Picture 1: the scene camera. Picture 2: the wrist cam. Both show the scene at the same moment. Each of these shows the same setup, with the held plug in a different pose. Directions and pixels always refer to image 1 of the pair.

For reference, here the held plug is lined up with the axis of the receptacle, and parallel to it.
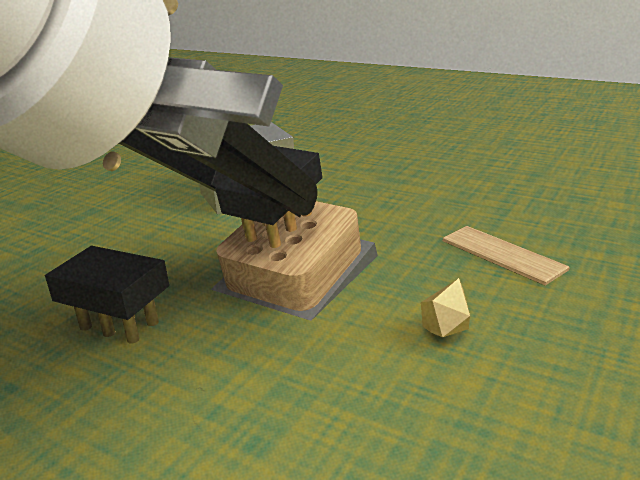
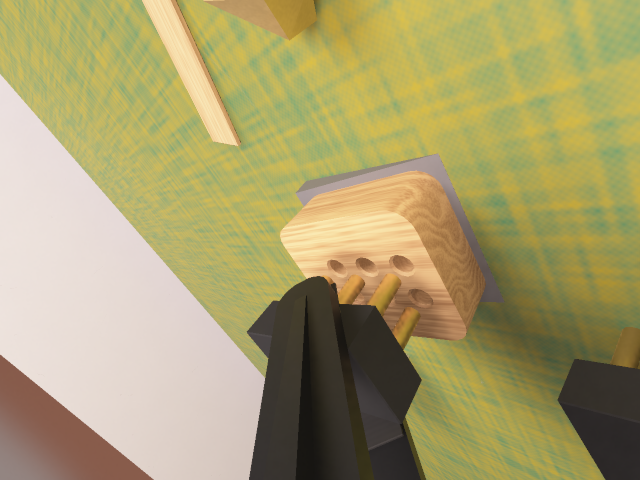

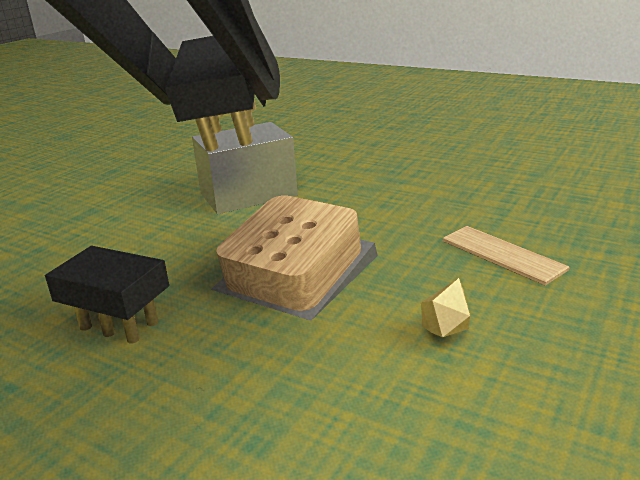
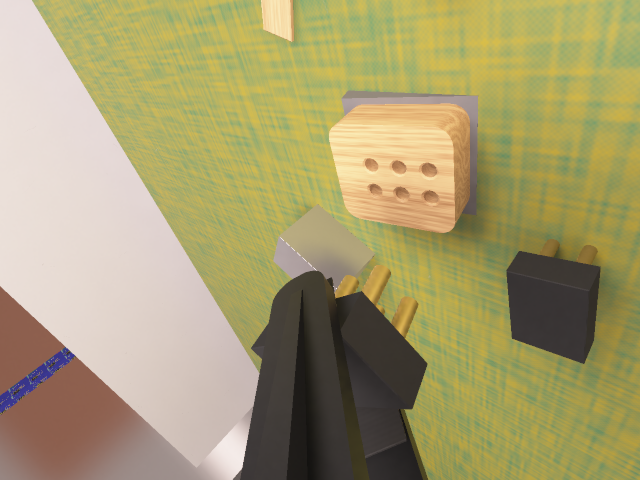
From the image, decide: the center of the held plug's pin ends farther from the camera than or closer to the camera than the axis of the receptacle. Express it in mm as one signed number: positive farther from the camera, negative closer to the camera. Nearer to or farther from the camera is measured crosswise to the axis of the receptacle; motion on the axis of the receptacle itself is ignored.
-10.9
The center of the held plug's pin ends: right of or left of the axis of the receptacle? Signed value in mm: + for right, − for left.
-9.9
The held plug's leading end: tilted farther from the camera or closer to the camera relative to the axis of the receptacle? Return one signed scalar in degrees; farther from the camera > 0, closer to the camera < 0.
4
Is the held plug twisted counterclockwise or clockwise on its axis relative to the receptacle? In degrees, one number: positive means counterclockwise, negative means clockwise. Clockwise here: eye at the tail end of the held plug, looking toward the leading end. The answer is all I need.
32

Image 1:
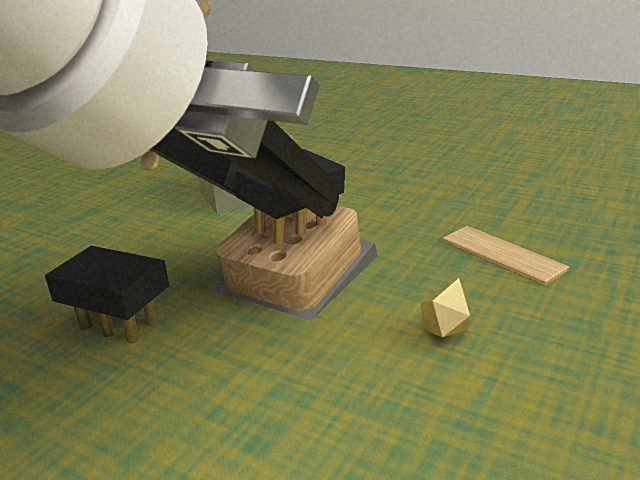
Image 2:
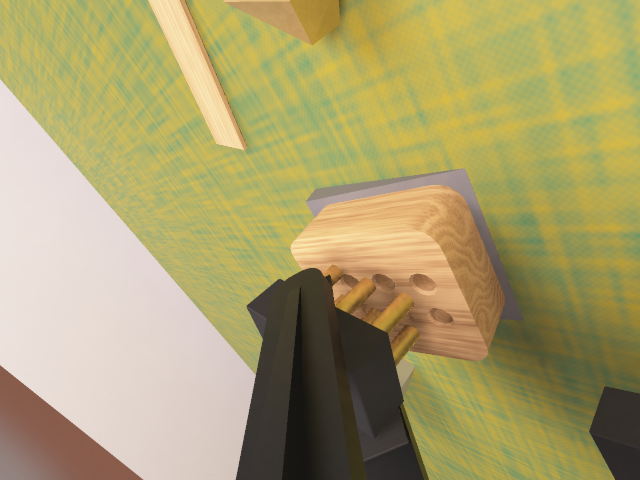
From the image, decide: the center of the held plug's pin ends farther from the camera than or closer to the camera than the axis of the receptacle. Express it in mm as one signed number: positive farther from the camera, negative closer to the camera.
1.4
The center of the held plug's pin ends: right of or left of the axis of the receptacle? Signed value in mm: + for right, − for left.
4.6
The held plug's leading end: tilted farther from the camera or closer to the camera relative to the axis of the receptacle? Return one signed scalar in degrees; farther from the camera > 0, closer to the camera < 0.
-4
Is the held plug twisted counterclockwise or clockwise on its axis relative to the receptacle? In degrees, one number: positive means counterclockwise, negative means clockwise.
-15

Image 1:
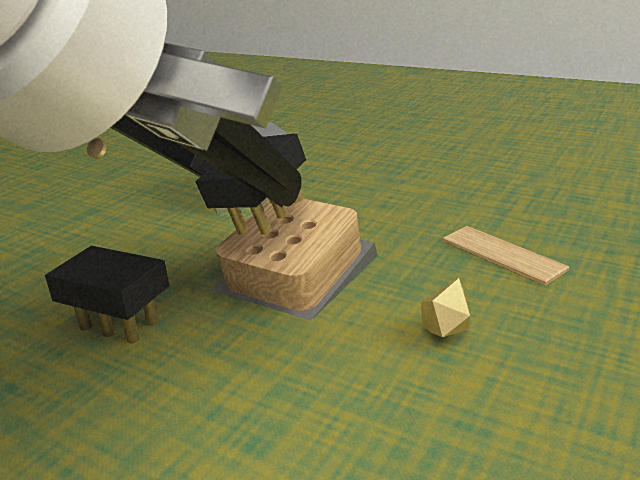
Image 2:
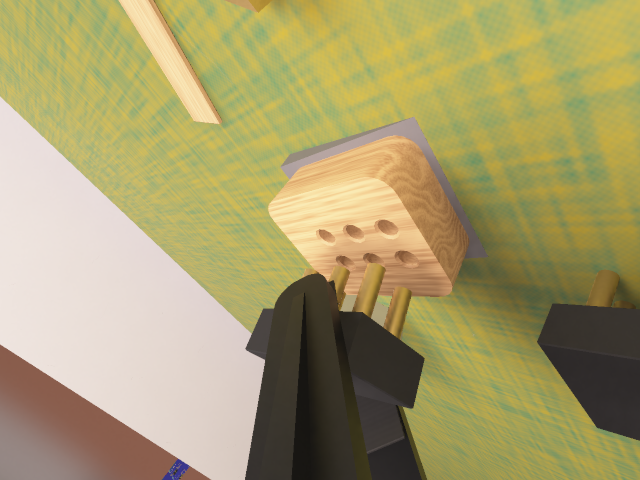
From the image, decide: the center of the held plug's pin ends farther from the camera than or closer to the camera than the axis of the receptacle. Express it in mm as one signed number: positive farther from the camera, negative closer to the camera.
-3.0
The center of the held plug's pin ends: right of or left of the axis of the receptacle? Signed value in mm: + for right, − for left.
-2.6
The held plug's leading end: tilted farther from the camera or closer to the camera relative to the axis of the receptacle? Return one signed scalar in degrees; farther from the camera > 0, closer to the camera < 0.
-8
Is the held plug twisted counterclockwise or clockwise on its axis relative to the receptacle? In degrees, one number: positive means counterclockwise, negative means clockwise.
2
